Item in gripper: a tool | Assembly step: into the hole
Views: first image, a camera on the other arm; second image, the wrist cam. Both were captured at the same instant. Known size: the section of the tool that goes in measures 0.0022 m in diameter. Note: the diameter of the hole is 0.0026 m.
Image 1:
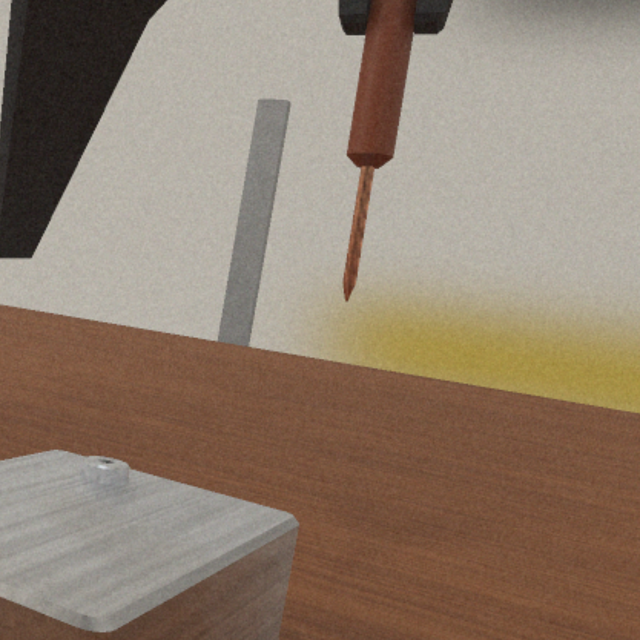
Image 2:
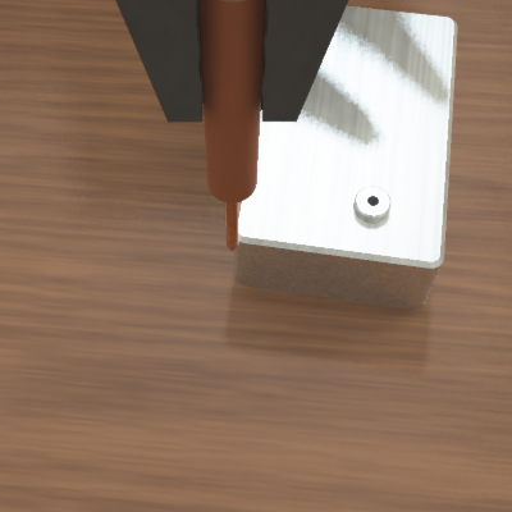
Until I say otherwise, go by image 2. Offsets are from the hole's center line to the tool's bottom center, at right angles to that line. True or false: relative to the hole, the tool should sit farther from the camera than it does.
True

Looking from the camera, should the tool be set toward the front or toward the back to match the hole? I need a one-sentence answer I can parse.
It should be set toward the back.
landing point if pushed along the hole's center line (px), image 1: (313, 476)
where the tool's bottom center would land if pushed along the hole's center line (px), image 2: (235, 317)
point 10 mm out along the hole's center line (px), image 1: (115, 402)
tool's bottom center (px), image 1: (346, 301)
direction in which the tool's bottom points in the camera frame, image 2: [0.00, 0.45, 0.89]
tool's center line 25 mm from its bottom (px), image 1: (369, 156)
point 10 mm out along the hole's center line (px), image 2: (378, 177)
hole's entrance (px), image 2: (373, 200)

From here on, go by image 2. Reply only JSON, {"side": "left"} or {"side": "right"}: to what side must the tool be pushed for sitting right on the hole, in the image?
{"side": "right"}

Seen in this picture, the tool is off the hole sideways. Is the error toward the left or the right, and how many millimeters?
Toward the left, 25.7 mm
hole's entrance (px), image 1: (106, 461)

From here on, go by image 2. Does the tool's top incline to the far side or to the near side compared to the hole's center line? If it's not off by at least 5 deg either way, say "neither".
neither

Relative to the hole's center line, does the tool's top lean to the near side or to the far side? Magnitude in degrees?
1.4 deg to the near side

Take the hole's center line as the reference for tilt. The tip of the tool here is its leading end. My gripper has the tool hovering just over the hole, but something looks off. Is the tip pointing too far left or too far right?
Too far left.
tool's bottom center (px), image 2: (232, 250)
